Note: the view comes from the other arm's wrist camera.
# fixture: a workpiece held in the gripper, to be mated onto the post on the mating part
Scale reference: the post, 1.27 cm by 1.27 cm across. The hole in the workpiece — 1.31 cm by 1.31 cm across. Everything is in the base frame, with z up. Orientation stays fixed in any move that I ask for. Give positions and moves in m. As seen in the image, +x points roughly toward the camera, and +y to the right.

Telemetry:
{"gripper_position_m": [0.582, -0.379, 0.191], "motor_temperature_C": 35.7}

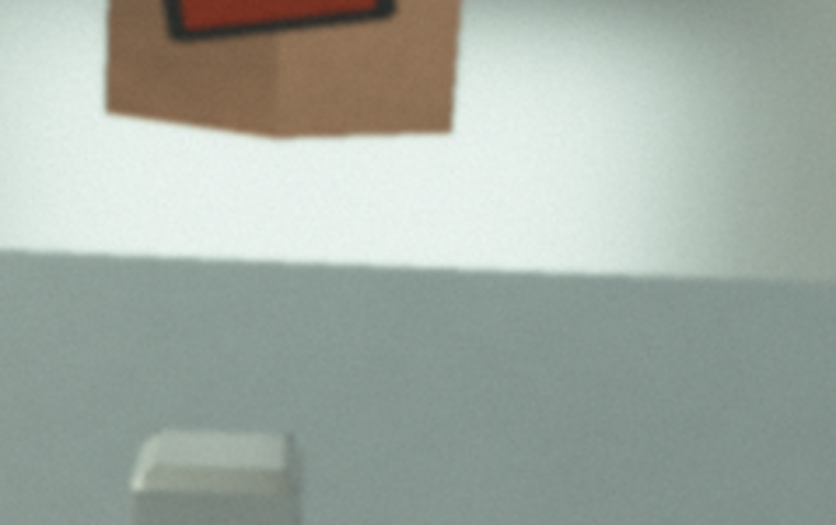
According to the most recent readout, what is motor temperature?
35.7 C

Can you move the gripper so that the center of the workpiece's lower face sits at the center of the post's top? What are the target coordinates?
[0.586, -0.383, 0.166]
